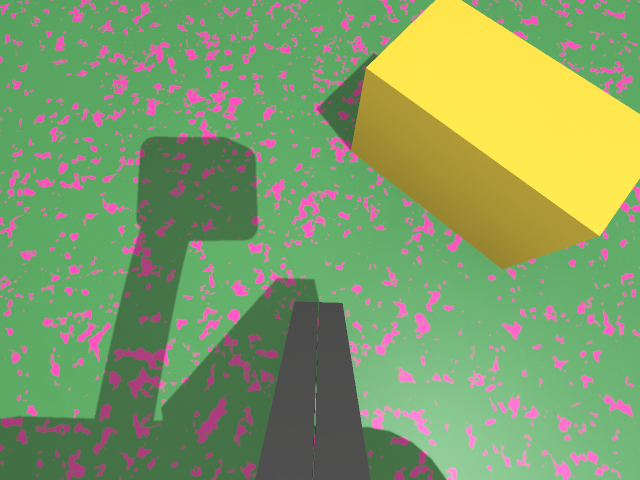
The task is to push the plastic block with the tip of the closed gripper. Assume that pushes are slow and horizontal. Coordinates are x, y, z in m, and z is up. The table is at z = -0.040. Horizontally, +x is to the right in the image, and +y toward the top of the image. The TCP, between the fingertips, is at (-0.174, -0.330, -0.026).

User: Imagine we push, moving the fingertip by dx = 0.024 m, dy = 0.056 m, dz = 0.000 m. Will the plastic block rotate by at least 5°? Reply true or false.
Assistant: true
